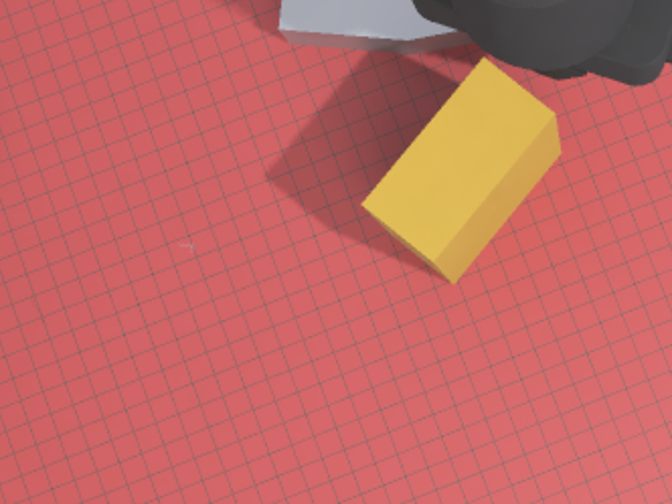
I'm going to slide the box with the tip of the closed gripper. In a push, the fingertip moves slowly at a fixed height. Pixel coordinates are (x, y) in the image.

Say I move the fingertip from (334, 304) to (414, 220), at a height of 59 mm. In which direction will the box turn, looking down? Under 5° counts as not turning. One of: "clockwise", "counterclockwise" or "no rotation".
no rotation
